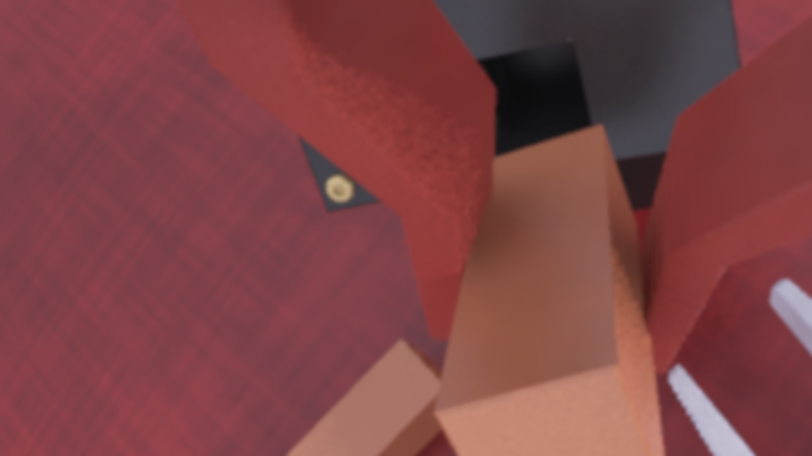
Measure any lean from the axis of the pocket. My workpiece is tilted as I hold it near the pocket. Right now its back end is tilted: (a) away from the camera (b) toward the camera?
b
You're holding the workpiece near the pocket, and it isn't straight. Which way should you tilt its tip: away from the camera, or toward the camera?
toward
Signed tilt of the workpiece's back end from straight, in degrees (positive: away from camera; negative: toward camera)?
-3°
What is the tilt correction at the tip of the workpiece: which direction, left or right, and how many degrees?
Right, 3°
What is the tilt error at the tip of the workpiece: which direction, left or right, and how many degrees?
Left, 3°
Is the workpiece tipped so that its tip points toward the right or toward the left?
Its tip points toward the left.
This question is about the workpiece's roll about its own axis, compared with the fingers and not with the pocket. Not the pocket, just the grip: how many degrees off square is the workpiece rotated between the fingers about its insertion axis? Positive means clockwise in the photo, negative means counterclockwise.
-27°
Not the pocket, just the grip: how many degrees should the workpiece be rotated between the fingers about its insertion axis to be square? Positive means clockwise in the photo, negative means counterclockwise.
27°
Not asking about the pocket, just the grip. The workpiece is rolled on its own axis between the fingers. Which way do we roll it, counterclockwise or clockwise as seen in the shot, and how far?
Clockwise, 27°
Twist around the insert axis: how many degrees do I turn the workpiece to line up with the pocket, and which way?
7°, clockwise
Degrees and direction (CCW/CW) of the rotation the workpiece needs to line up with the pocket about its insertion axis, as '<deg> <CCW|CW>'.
7 CW
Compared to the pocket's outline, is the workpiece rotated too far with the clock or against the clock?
against
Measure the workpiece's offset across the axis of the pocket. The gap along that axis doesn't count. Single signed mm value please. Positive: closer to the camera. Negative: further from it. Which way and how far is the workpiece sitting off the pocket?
-4.8
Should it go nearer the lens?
Yes
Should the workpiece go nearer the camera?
Yes
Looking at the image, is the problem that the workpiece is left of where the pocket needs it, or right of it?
It's right of it.
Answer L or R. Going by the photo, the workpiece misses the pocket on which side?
R
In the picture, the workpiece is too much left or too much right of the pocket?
Too much right
